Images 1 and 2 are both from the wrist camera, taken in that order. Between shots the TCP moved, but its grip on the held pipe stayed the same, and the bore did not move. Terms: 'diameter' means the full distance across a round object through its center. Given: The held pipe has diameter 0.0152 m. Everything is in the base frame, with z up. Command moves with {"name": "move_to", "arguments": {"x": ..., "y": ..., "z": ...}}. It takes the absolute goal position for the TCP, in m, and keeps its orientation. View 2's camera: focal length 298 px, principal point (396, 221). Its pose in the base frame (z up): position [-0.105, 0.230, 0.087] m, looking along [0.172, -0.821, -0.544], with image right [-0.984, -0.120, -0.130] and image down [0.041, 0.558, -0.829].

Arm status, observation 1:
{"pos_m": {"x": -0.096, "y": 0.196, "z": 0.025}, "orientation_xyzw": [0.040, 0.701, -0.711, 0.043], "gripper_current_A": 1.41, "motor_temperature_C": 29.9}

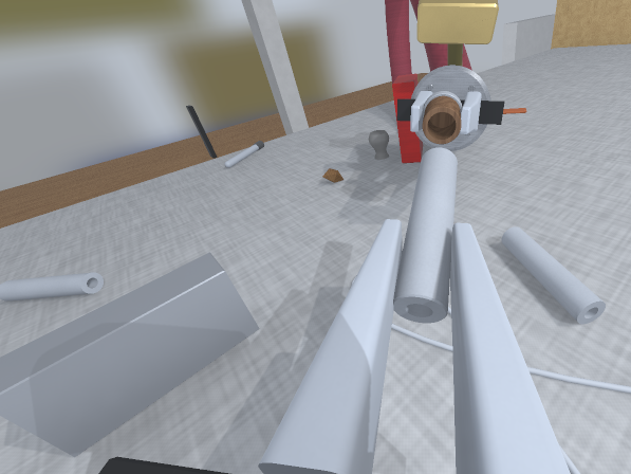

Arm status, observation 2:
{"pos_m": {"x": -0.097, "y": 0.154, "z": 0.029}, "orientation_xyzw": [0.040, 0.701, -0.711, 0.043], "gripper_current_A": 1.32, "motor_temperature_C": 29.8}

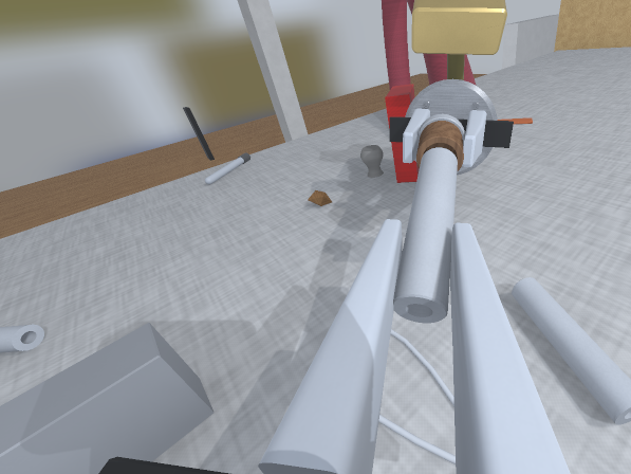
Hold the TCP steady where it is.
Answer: {"name": "move_to", "arguments": {"x": -0.097, "y": 0.154, "z": 0.029}}
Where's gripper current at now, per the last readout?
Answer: 1.32 A
